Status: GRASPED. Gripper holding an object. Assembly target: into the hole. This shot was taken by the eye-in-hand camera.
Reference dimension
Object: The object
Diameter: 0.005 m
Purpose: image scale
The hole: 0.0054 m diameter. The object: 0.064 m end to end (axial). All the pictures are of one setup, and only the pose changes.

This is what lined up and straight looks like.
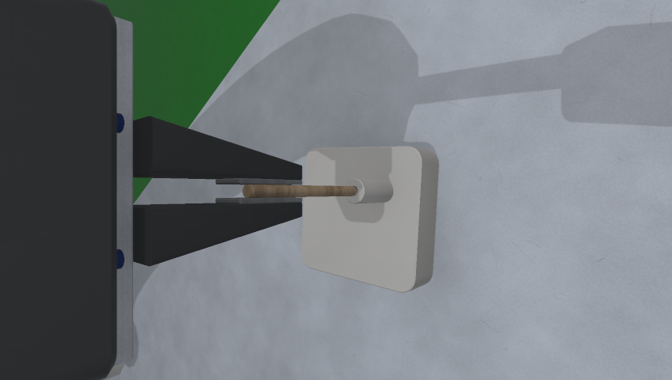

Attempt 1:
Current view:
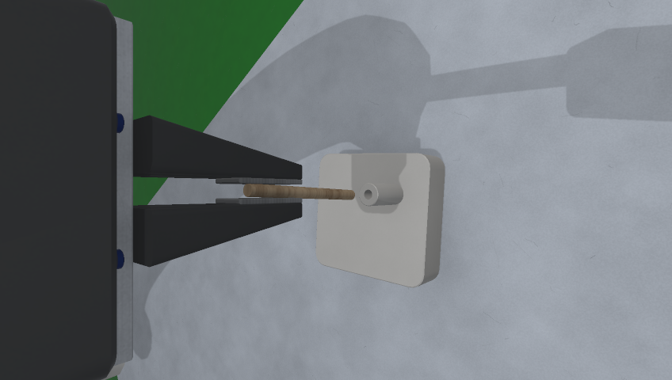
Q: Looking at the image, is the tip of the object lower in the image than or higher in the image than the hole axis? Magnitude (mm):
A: 0 mm

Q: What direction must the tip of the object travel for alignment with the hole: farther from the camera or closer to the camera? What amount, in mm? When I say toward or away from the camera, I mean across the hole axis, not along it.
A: farther, 4 mm

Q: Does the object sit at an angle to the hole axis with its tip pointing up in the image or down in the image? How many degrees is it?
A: down, 2°

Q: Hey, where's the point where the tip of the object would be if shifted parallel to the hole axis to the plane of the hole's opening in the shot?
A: [373, 194]

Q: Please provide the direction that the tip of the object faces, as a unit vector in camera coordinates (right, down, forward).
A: [0.62, 0.04, 0.78]

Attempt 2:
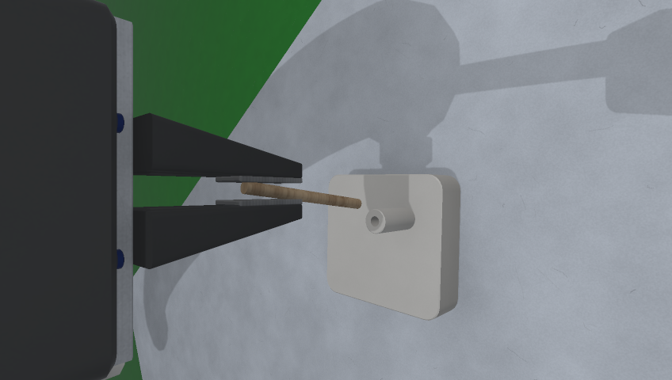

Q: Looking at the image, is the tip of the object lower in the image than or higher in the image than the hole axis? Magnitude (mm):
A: higher, 9 mm

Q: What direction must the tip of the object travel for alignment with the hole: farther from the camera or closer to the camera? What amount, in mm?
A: closer, 1 mm

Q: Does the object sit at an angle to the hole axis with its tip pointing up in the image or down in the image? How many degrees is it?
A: down, 7°

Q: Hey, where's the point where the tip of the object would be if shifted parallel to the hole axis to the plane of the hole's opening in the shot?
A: [372, 203]

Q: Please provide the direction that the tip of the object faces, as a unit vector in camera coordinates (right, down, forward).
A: [0.70, 0.12, 0.71]

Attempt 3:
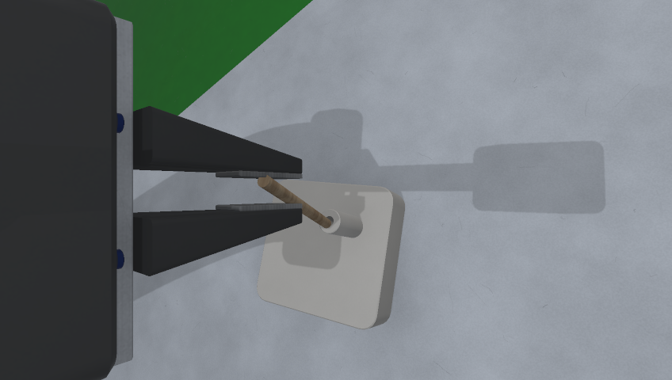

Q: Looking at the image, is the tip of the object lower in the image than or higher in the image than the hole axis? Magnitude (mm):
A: lower, 1 mm

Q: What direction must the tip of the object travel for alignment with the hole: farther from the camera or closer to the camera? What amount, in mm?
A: closer, 1 mm

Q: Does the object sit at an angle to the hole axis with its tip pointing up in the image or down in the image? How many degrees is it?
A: down, 9°

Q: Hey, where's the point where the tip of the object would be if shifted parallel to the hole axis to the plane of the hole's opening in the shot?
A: [327, 223]

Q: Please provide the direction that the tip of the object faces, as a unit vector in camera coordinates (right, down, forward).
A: [0.33, 0.32, 0.89]

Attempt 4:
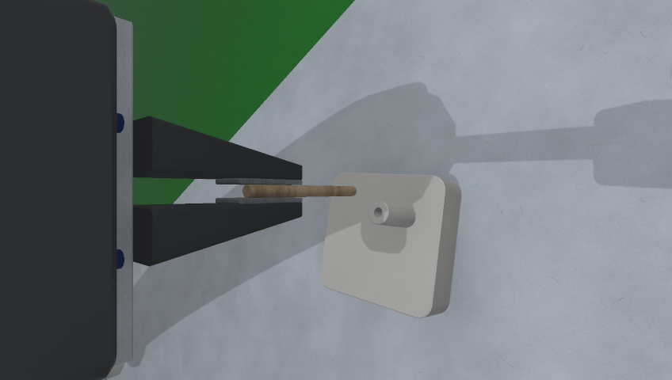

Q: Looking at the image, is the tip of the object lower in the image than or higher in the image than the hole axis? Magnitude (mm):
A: higher, 9 mm

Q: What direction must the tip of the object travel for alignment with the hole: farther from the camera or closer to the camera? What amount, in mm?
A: closer, 5 mm

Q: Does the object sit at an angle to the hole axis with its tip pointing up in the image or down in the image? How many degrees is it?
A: up, 7°

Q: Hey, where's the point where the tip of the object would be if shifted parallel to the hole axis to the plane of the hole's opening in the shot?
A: [373, 195]

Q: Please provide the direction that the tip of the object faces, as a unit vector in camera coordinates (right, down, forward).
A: [0.64, 0.00, 0.77]

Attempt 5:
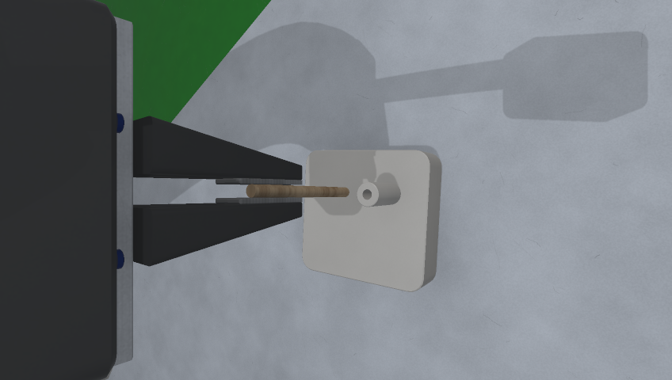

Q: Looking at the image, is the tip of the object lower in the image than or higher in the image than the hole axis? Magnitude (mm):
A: higher, 2 mm

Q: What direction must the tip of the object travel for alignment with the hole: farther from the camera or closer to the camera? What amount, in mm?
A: closer, 9 mm

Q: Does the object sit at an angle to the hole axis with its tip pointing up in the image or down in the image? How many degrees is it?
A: down, 1°

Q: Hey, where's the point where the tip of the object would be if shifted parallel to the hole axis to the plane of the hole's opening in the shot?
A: [352, 192]

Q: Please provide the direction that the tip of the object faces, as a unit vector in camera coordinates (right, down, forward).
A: [0.55, 0.01, 0.83]

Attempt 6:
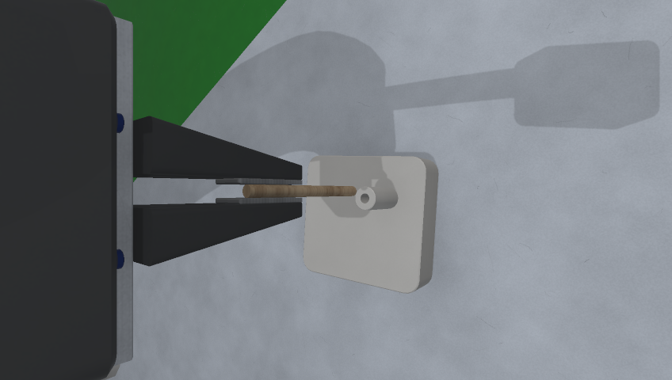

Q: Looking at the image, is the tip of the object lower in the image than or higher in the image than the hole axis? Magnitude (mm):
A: higher, 4 mm

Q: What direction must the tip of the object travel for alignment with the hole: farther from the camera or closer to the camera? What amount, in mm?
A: farther, 1 mm

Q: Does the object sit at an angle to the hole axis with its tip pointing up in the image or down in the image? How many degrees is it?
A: 0°

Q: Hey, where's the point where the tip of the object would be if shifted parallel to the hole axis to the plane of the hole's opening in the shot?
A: [366, 191]

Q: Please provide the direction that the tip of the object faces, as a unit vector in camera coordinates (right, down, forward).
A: [0.64, 0.00, 0.77]

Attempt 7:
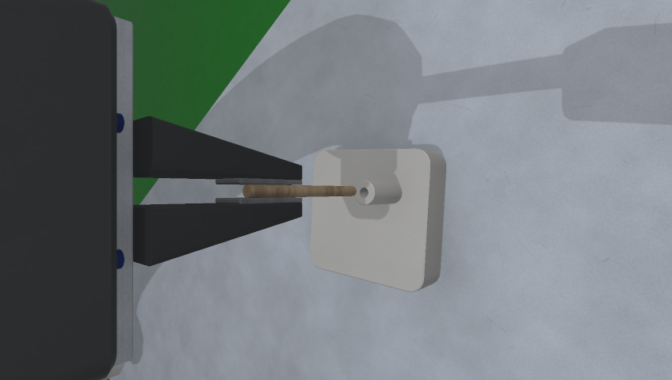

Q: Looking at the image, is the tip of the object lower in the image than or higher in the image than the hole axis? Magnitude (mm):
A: higher, 1 mm

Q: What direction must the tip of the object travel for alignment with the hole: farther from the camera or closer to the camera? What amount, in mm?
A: closer, 2 mm

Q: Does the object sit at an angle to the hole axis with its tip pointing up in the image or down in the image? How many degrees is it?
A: 0°

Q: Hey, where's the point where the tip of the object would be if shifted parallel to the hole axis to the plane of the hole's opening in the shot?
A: [361, 191]

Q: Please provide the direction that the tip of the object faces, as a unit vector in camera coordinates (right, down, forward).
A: [0.64, 0.00, 0.77]
